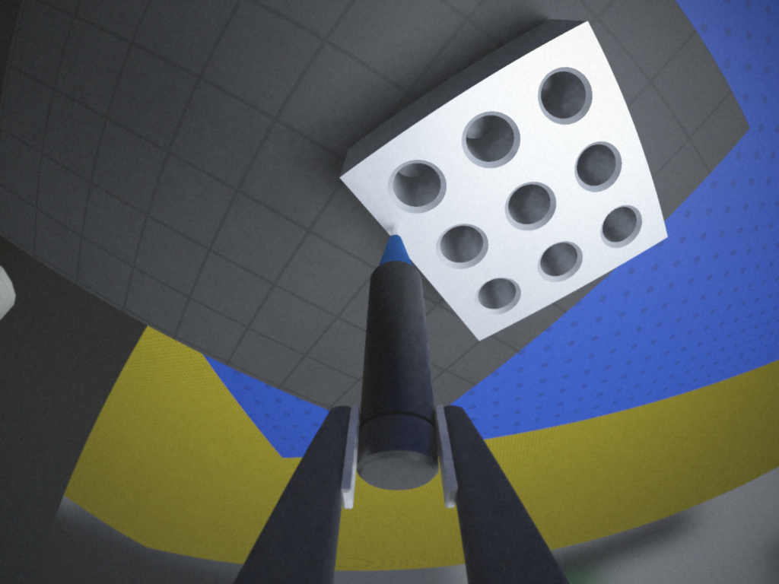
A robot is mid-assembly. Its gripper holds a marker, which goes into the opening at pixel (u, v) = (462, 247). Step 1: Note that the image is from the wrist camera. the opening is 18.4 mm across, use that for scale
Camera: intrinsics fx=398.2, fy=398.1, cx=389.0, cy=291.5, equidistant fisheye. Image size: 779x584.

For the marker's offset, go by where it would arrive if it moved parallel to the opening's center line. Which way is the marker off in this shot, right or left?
It's off to the left.

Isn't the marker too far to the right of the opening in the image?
No

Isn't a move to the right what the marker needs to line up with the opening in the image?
Yes

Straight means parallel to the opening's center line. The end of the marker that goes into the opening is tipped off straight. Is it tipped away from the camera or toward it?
away

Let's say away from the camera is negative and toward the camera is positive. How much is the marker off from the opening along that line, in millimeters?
+13.6 mm
